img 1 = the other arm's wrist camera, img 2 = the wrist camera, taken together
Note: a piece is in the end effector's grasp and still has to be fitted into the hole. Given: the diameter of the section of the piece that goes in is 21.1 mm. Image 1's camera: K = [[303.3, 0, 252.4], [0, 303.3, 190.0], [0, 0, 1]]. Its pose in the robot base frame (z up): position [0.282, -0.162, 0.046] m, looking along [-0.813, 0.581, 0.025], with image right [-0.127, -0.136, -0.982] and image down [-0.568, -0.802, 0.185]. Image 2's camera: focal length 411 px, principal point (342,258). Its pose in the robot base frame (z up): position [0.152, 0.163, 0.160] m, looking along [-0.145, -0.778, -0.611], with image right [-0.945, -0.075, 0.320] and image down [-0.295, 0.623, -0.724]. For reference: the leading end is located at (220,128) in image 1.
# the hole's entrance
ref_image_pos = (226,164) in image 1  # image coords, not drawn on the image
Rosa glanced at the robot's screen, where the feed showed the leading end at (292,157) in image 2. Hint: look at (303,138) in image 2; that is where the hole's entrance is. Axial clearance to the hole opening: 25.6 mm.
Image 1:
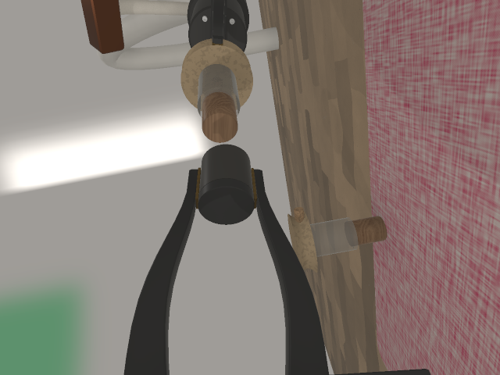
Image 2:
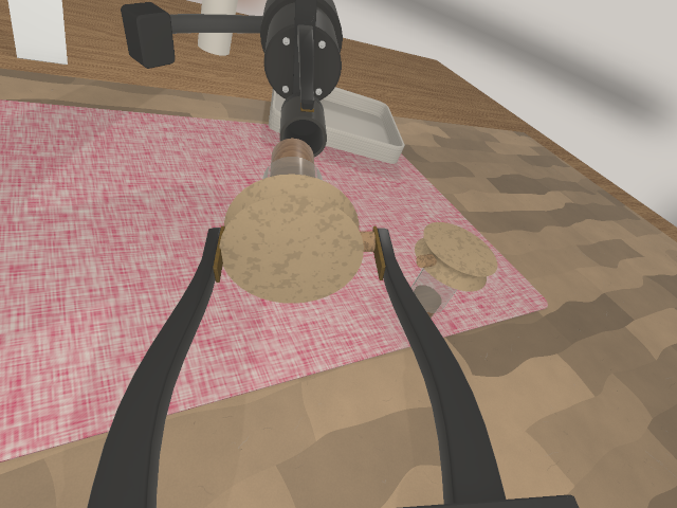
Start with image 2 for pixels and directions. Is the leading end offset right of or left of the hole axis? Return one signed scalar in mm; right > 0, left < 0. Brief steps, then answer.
Leading end at (292,157), hole at (303,138)
Gap along the axis ≈ 25.6 mm
Pushed straight in, it lands at (292,132)
Its miss has a component of 10.4 px left
Scale that way ≈ 1.83 px/mm
Offset = 10.4 / 1.83 = 5.7 mm
So: -5.7
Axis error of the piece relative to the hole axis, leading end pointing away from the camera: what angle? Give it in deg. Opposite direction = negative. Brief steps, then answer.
If it were straight, the piece would be seen about 30° from end-on
It's seen about 28° from end-on
Its rear end leans 30 - 28 = 2° towards the camera, so its leading end points away from the camera
So: 2
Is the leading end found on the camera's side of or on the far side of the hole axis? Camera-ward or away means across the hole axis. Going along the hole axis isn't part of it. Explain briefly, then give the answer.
Image 2: leading end at (292,157), hole at (303,138)
Image 1: leading end at (220,128), hole at (226,164)
Let g be the gap along the axis, d the offset away from image 2's camera, and s the offset to the right in image 2
s ≈ -5.7 mm
In image 2 it looks 8.7 mm out along the axis: 0.47 g + 0.88 d + 0.02 s = 8.7
In image 1 it looks 20.7 mm out along the axis: 0.63 g - 0.05 d - 0.78 s = 20.7
Solving: g = 25.5 mm, d = -3.6 mm
So: camera's side
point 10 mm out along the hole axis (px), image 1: (226,152)
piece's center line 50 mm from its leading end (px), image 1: (217,89)
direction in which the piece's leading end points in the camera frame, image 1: [0.11, 0.69, -0.71]
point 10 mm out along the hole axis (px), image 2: (303,147)
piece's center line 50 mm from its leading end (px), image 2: (293,216)
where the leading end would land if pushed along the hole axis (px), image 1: (219,155)
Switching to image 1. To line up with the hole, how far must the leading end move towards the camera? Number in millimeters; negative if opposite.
-5.9
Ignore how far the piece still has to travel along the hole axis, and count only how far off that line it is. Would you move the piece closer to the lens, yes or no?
No
